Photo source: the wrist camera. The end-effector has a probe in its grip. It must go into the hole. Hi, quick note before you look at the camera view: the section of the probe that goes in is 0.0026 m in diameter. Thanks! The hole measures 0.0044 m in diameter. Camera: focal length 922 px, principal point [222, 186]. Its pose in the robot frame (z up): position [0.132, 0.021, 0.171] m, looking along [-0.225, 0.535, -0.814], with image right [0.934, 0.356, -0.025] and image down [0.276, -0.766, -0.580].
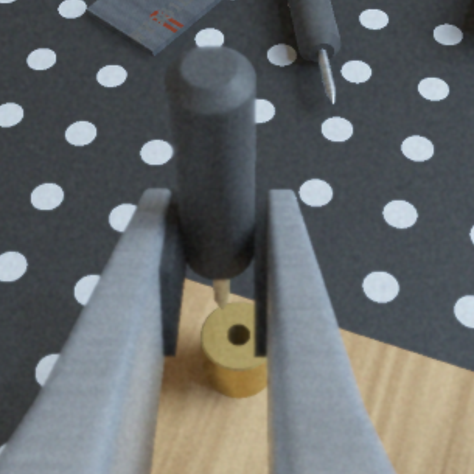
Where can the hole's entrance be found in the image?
[238, 334]
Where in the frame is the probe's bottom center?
[222, 308]
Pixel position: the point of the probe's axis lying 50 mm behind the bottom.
[211, 112]
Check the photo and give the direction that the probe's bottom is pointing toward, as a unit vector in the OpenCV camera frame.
[0.02, 0.58, 0.81]
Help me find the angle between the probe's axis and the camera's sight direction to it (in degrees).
28°
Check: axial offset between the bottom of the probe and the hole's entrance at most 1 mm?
No
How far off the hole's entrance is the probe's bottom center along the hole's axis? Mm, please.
16.6 mm
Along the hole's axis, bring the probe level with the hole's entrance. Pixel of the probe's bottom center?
[224, 352]
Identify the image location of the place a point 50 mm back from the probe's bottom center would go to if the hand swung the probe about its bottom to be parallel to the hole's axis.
[211, 112]
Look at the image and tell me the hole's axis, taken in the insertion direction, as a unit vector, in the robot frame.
[0.00, 0.00, -1.00]
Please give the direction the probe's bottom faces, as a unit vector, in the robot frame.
[0.00, 0.00, -1.00]
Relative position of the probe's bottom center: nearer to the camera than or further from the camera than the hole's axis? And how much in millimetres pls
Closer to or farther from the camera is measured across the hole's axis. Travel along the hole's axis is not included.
Nearer, 3.4 mm
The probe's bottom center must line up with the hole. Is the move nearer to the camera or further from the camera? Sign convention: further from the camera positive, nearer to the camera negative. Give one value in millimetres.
3.4
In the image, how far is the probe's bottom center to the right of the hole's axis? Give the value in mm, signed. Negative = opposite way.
-2.6
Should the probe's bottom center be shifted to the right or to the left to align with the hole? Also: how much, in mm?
Right, 2.6 mm
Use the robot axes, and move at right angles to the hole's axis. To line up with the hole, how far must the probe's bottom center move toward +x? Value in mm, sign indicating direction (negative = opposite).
1.1
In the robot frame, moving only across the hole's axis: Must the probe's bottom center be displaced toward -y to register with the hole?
No
